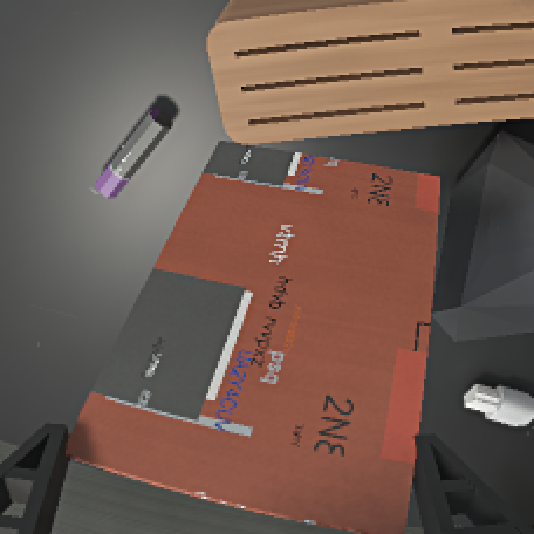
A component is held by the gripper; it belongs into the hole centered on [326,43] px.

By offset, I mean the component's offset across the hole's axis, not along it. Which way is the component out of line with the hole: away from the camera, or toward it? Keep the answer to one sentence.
It is out of line away from the camera.

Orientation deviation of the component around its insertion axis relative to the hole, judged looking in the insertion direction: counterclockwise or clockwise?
clockwise

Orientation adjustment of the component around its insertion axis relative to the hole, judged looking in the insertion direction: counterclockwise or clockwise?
counterclockwise

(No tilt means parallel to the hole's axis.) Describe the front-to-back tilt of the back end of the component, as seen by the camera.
Leaning away from the camera

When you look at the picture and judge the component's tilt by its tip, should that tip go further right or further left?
The tip should go further left.

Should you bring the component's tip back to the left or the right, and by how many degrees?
The left, 9.0°

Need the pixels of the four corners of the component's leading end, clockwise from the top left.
(225, 140), (435, 175), (434, 178), (225, 143)

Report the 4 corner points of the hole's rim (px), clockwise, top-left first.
(235, 51), (418, 31), (418, 37), (237, 57)

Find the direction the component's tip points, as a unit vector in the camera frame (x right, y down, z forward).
[0.23, -0.63, 0.74]

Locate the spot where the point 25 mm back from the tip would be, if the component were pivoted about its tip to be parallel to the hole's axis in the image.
(327, 217)

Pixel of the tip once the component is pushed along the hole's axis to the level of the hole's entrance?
(329, 88)

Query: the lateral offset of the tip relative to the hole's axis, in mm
14.2 mm
